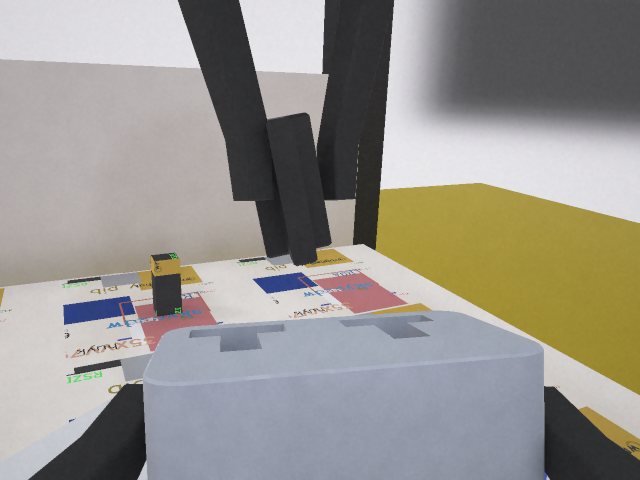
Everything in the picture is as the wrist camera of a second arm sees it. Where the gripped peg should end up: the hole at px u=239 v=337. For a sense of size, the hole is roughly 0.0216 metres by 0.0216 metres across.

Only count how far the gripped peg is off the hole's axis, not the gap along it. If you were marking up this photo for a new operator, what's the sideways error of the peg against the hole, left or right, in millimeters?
Right, 16.3 mm
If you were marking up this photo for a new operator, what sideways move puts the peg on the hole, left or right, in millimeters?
Left, 16.3 mm
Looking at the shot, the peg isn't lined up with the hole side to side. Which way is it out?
Right
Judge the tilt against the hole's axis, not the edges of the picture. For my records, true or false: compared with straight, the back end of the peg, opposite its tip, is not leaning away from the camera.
True
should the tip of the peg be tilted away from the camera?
no
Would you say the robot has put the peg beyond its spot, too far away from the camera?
Yes
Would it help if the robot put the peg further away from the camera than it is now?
No
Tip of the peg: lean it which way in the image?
Left
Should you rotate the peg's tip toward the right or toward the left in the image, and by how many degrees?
Toward the left, 9°
